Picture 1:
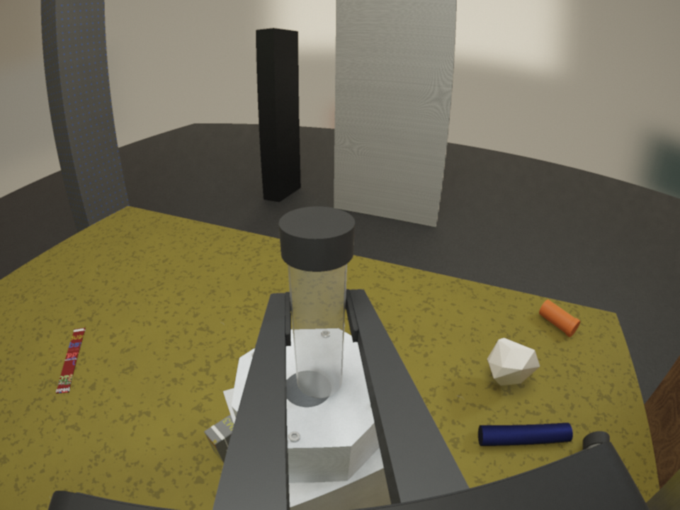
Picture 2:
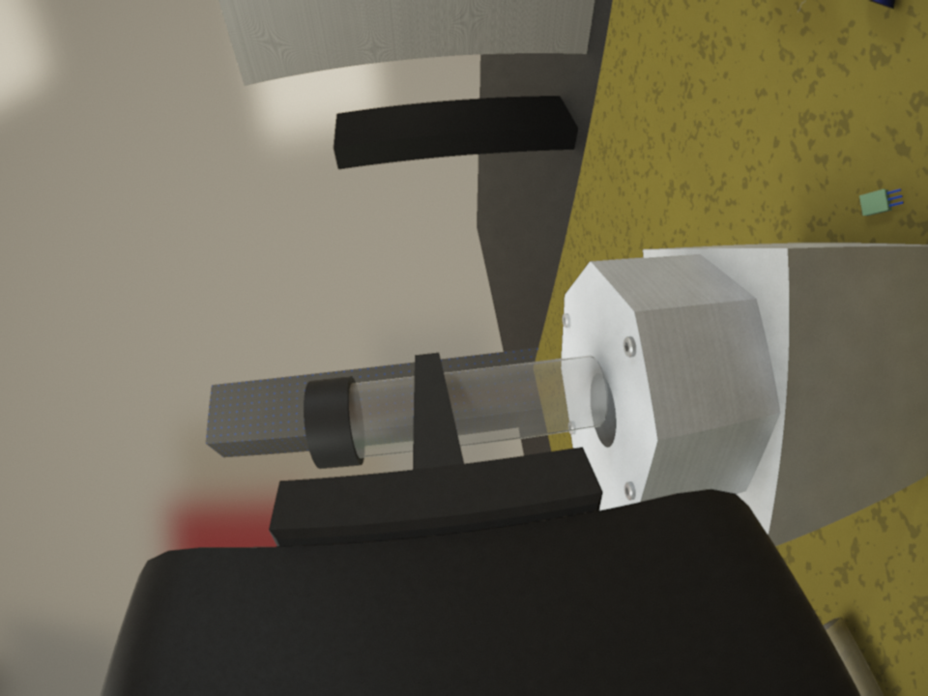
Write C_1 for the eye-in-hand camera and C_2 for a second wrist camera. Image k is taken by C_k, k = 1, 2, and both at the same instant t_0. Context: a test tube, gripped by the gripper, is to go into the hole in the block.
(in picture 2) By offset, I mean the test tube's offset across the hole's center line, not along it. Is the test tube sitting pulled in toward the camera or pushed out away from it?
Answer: Pulled in toward the camera, 2.0 mm.
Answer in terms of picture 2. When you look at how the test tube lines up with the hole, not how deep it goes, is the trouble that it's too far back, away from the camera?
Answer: No
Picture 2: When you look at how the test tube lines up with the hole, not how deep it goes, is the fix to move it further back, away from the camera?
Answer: Yes
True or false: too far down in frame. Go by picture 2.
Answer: False
